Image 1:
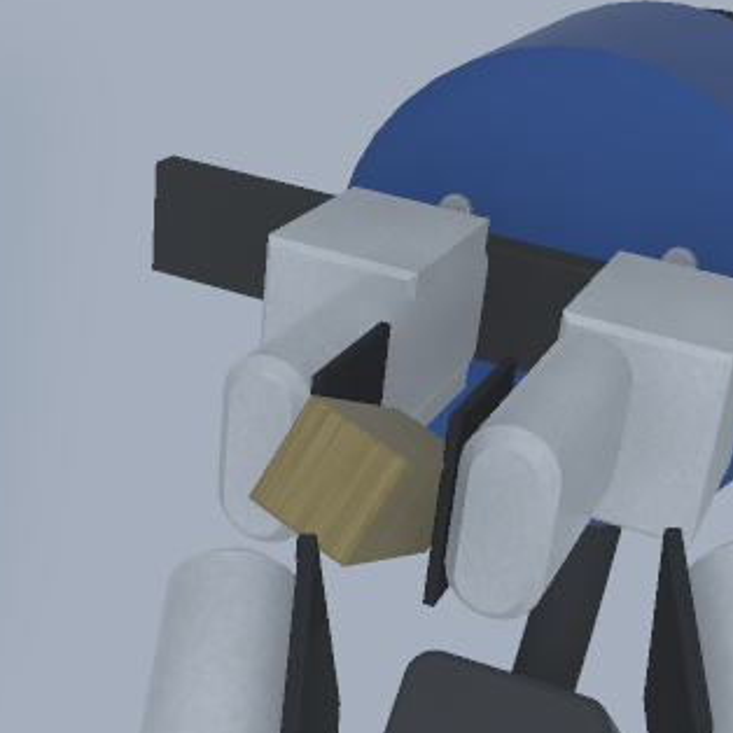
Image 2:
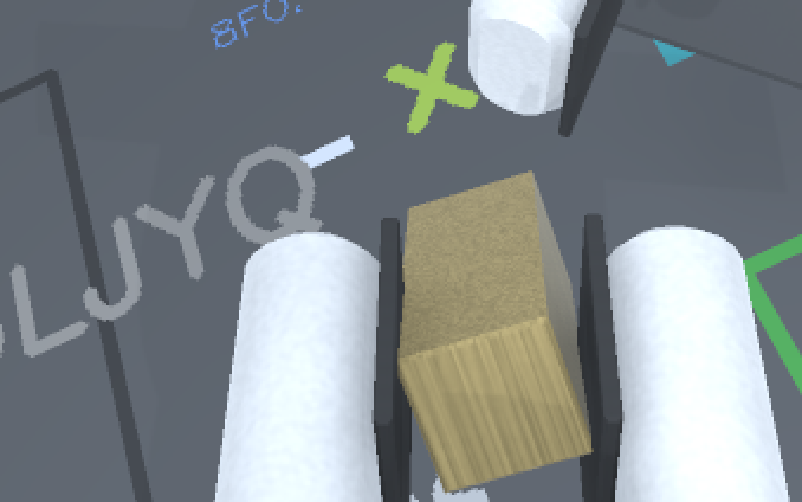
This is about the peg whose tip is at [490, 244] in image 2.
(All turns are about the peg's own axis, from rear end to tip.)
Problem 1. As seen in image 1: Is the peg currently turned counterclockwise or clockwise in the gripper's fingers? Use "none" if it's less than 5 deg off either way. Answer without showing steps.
clockwise

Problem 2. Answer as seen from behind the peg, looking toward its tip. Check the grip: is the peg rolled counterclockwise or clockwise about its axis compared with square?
counterclockwise

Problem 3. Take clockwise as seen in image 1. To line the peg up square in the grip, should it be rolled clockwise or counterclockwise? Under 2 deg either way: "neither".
counterclockwise

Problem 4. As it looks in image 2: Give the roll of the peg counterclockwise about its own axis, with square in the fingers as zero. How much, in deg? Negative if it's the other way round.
17
